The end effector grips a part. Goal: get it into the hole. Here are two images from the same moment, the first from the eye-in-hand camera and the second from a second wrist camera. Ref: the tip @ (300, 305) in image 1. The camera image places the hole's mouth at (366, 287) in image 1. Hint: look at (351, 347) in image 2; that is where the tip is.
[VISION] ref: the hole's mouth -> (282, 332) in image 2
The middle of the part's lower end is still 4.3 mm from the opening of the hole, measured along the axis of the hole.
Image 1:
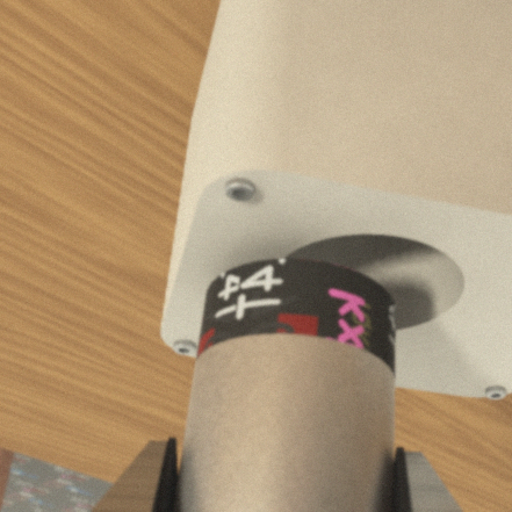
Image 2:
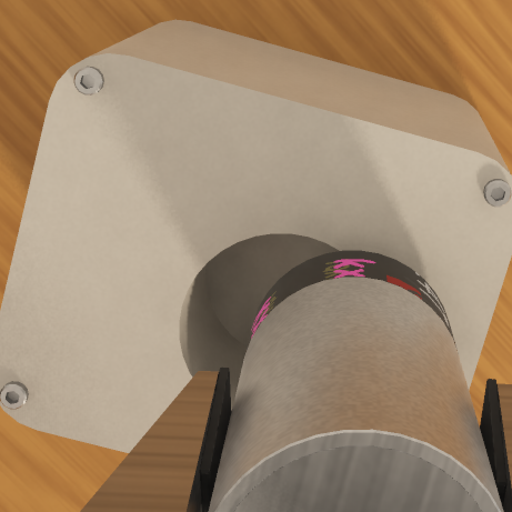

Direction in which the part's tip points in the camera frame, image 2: [-0.05, -0.15, 0.99]
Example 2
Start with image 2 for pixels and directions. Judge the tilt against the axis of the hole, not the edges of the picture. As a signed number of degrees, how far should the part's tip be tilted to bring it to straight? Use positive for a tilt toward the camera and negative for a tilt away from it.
+2°
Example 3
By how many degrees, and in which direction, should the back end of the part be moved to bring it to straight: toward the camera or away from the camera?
2°, away from the camera
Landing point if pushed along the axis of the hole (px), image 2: (351, 336)
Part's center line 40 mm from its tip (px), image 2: (354, 475)
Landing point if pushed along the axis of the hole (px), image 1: (301, 283)
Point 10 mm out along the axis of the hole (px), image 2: (276, 357)
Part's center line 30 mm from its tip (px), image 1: (286, 479)
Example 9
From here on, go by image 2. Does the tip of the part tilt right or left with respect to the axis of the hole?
Left
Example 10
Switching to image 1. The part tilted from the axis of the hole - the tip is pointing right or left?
Right
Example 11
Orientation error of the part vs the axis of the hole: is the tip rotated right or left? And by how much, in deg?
Right, 2 degrees
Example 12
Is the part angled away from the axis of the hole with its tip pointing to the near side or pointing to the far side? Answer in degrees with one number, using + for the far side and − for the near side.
-1
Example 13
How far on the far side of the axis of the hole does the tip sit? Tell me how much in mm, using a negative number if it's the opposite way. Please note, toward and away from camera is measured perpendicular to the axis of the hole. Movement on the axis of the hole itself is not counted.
-0.9
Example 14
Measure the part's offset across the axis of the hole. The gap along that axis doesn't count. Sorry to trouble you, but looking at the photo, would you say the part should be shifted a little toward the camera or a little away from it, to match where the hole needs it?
away
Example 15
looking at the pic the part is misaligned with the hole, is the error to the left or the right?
to the left
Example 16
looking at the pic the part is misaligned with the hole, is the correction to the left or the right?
to the right
